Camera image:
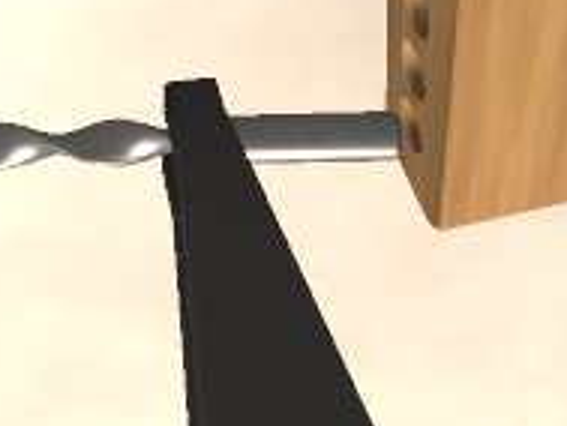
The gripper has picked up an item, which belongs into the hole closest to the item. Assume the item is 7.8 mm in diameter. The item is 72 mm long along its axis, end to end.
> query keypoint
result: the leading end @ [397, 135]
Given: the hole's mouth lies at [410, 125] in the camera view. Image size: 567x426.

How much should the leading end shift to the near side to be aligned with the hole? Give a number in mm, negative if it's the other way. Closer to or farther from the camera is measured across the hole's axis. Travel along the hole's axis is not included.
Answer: -0.1
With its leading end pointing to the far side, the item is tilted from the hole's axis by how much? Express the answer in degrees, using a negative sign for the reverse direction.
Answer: -2
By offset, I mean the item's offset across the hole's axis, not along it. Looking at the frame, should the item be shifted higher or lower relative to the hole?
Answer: Higher
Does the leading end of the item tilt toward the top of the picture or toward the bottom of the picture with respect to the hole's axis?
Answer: down
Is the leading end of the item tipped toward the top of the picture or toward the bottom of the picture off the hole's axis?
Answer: down
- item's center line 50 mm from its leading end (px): [82, 143]
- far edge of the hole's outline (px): [404, 127]
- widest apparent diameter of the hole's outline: 54 px
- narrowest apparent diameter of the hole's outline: 13 px
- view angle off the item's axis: 79 degrees
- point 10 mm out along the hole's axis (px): [348, 140]
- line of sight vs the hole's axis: 76 degrees
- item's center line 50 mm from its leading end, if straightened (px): [89, 206]
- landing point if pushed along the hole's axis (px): [413, 132]
